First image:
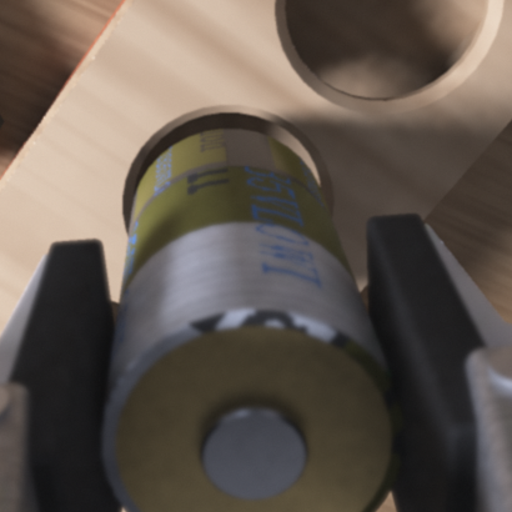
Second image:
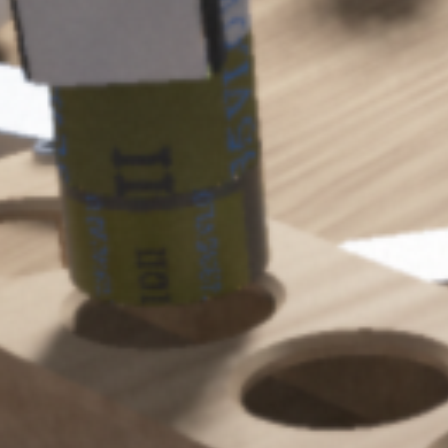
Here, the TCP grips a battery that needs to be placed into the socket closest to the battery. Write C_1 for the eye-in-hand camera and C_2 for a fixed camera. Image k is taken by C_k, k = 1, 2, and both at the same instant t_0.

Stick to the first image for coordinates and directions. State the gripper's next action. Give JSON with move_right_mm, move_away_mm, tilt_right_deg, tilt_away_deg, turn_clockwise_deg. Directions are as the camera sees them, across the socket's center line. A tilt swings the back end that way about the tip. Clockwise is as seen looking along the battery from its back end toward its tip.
{"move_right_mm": 0.1, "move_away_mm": 0.0, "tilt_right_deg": 0, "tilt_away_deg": 0, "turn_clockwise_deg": 0}
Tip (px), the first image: (228, 220)
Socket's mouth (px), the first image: (227, 206)
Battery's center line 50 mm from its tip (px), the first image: (253, 448)
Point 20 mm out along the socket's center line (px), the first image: (234, 269)
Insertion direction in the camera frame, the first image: [0.00, -0.35, 0.94]
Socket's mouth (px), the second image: (172, 302)
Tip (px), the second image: (169, 267)
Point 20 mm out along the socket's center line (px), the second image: (158, 156)
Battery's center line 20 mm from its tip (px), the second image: (155, 119)
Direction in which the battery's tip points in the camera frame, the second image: [0.06, 0.88, 0.46]
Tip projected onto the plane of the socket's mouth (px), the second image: (173, 301)
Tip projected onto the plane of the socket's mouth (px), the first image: (227, 207)
